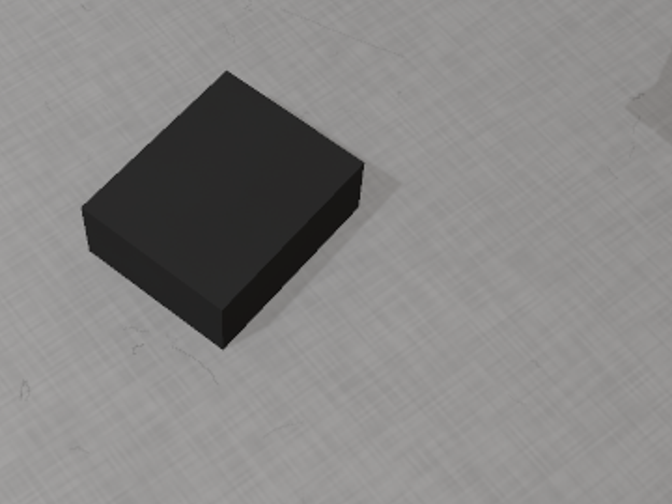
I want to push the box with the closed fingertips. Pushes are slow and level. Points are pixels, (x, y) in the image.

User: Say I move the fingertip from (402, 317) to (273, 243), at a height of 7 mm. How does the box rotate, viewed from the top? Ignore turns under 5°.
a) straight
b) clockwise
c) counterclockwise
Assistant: a
